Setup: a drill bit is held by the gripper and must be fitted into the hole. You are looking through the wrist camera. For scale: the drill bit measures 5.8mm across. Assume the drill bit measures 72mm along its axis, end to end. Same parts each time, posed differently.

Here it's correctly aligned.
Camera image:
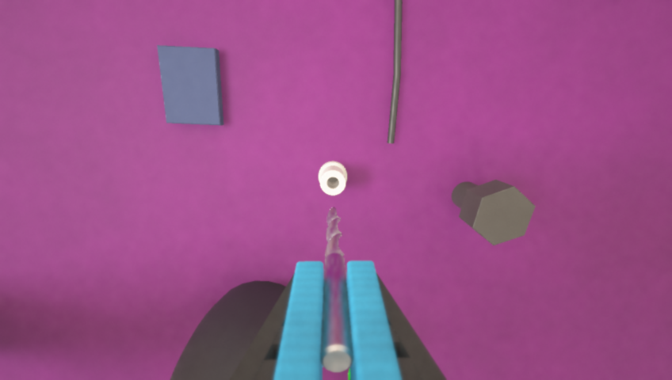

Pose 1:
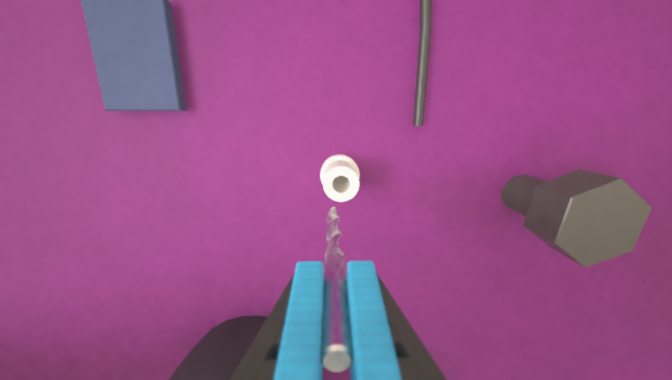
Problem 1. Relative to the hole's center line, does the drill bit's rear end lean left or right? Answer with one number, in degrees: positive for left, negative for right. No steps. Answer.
0
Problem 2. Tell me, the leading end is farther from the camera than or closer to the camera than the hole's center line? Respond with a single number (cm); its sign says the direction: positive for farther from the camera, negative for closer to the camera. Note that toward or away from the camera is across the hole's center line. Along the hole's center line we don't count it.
1.1
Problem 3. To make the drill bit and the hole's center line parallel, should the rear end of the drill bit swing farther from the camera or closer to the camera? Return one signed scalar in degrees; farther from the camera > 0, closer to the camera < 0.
0
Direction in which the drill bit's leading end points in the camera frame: [-0.02, -0.26, 0.97]

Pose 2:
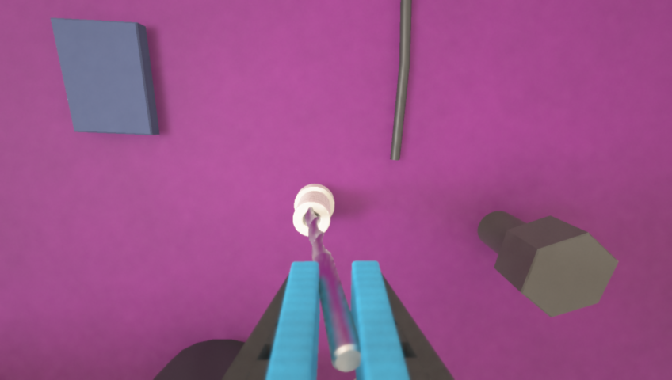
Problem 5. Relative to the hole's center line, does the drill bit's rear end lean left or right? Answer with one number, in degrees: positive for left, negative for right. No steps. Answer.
-9
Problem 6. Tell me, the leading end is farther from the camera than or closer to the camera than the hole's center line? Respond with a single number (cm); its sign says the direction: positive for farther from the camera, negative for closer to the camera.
-0.3
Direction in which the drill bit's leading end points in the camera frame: [-0.18, -0.27, 0.95]

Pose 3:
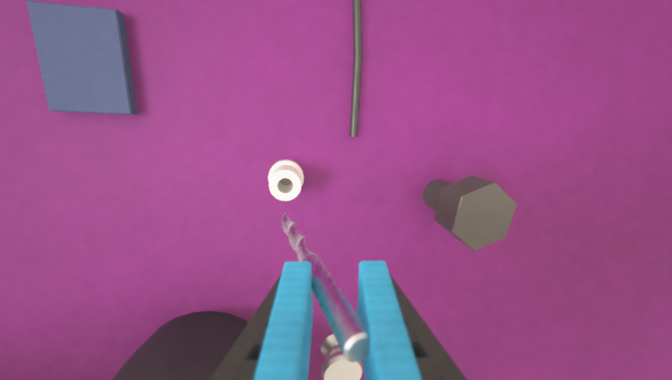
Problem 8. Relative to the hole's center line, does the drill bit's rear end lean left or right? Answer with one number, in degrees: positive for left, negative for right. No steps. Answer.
-11
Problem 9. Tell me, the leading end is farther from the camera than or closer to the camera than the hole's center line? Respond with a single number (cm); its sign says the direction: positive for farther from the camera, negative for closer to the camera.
0.8
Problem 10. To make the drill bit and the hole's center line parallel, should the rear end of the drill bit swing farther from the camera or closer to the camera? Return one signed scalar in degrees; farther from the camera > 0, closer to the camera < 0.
3
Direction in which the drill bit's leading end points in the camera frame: [-0.35, -0.21, 0.91]

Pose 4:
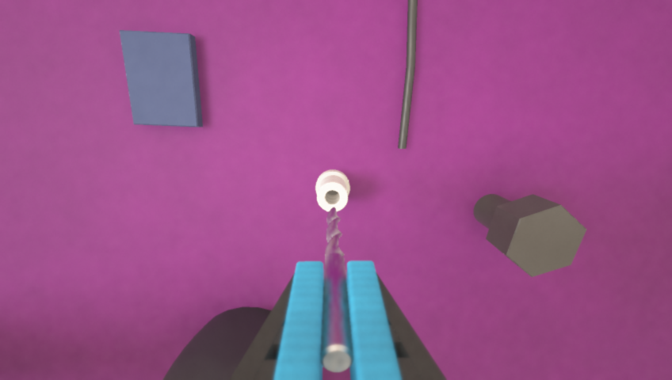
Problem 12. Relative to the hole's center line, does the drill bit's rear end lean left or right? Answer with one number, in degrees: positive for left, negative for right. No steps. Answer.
-1
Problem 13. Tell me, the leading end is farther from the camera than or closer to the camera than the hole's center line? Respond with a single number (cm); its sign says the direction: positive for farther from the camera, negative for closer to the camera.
0.0
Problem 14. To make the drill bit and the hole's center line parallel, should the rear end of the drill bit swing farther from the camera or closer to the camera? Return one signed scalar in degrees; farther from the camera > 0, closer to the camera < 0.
0
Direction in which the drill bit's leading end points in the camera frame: [-0.02, -0.26, 0.97]
